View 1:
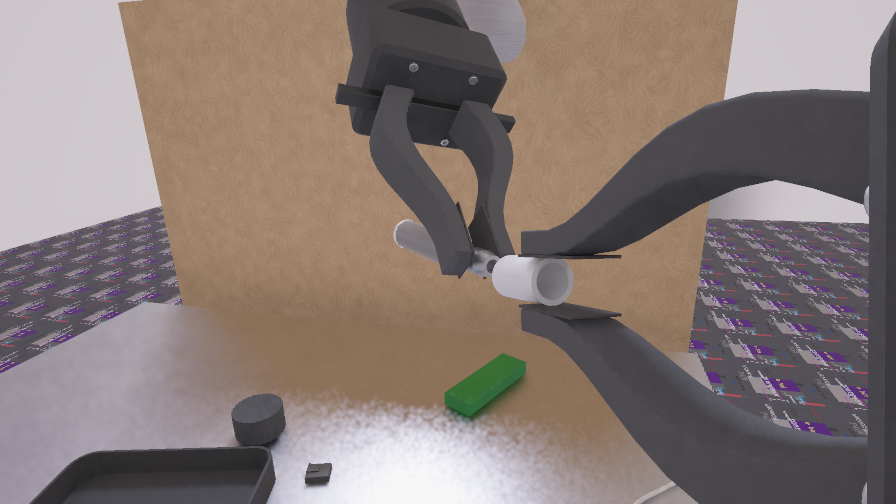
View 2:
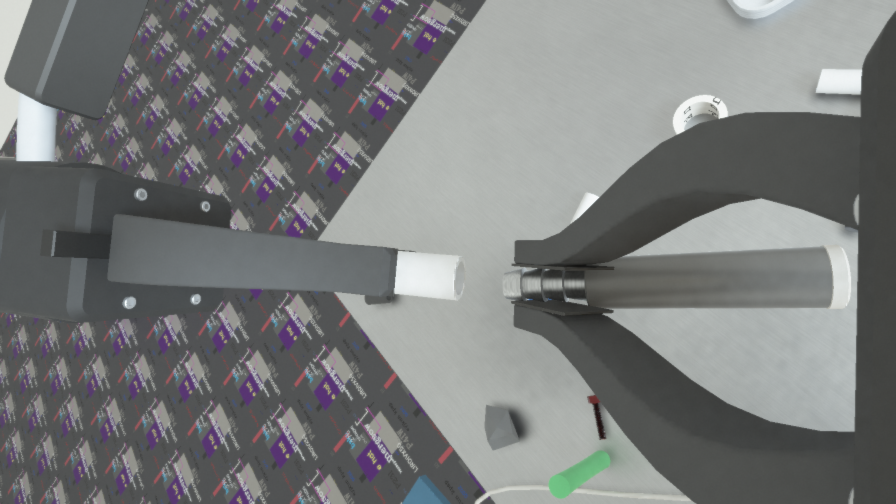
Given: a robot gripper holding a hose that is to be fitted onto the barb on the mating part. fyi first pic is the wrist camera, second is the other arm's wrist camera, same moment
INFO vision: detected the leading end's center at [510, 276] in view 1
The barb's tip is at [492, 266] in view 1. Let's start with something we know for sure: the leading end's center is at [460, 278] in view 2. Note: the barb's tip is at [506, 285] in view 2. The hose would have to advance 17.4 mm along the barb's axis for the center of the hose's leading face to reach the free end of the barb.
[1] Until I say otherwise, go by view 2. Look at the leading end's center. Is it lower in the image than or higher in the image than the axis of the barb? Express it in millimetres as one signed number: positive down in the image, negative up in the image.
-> -3
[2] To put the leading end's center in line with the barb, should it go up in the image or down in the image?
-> down
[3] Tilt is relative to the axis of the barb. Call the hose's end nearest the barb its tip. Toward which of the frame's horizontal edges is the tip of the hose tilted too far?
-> Toward the bottom edge
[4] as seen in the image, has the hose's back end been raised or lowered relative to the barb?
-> it's been raised.
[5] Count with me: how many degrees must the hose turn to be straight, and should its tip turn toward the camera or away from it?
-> 10 degrees, toward the camera.
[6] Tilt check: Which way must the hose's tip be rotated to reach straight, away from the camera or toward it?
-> The tip must be rotated 10° toward the camera.
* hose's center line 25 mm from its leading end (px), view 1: [546, 280]
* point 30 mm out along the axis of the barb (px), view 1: [537, 283]
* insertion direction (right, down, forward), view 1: [-0.46, -0.18, 0.87]
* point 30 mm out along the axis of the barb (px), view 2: [429, 287]
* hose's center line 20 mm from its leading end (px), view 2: [407, 273]
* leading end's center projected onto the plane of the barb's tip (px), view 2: [506, 276]
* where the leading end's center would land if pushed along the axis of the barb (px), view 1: [486, 266]
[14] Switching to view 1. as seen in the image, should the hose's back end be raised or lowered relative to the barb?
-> it should be lowered.
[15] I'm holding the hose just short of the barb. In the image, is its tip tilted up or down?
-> Down
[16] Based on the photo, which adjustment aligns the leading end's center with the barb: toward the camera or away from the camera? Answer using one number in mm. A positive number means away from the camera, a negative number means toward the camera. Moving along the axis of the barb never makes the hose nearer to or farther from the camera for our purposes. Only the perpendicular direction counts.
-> +3
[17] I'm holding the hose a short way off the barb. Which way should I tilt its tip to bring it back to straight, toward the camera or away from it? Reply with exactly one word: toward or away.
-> toward
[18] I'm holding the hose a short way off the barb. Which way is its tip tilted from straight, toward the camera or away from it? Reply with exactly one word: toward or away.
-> away
